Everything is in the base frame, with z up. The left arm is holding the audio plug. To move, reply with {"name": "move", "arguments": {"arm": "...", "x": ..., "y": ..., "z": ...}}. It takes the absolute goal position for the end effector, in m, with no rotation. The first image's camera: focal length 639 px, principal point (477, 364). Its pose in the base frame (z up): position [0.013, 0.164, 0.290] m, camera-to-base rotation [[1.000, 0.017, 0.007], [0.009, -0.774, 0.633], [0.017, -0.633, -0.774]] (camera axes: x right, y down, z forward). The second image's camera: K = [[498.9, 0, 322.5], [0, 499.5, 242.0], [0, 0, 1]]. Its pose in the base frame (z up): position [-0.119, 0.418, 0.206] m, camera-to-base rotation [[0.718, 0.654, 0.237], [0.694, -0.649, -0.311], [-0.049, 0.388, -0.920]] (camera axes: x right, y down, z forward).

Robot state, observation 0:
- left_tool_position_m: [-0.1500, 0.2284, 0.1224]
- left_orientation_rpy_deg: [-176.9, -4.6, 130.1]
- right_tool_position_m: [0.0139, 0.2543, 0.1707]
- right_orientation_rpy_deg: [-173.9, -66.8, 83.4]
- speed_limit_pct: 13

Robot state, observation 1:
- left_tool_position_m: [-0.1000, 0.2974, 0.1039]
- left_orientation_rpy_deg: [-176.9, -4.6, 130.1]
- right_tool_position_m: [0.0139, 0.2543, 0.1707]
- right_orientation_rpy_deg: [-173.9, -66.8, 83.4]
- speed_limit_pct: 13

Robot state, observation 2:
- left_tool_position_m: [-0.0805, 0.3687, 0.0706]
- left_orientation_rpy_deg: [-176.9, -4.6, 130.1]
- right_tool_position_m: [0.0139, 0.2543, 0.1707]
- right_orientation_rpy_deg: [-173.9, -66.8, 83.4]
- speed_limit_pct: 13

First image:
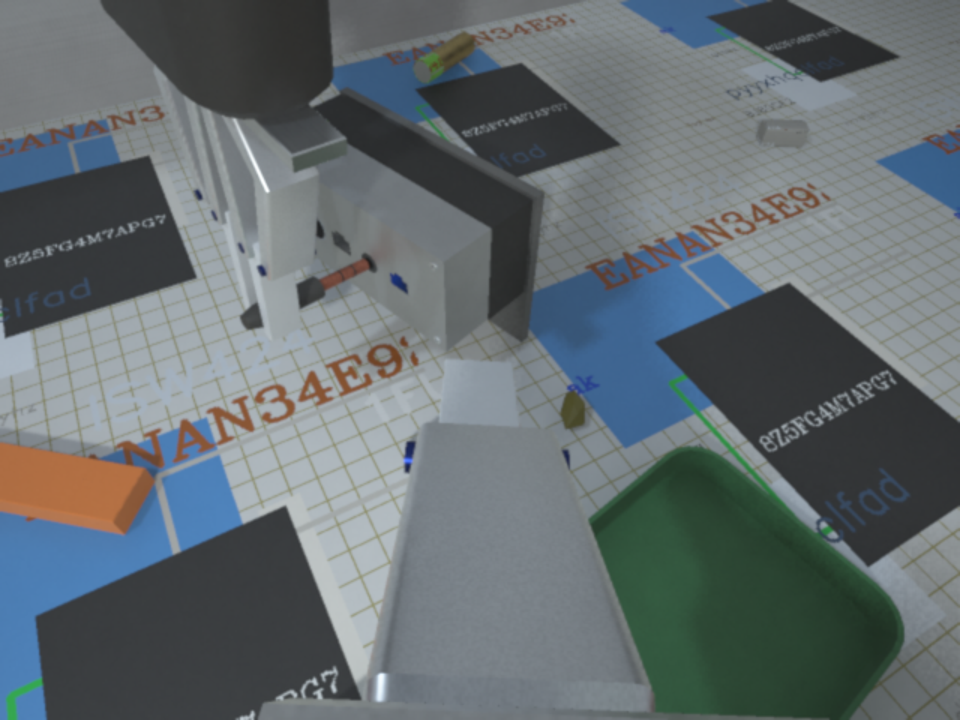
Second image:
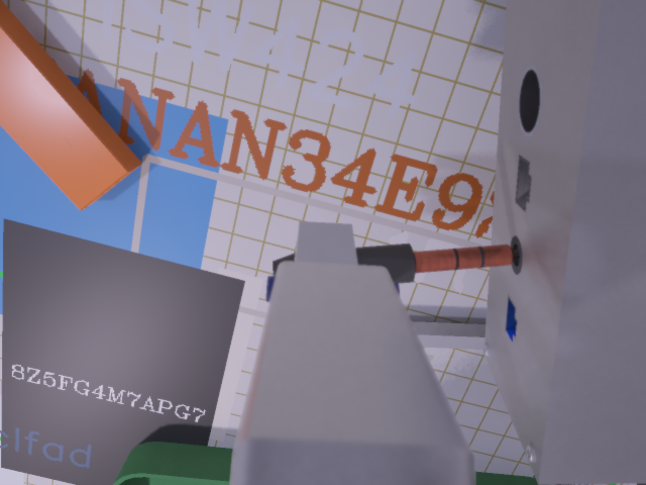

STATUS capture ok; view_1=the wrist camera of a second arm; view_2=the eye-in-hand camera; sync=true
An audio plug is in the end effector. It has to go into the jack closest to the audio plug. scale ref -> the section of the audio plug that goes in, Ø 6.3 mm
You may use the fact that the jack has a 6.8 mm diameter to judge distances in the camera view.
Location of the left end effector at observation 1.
[-0.1000, 0.2974, 0.1039]
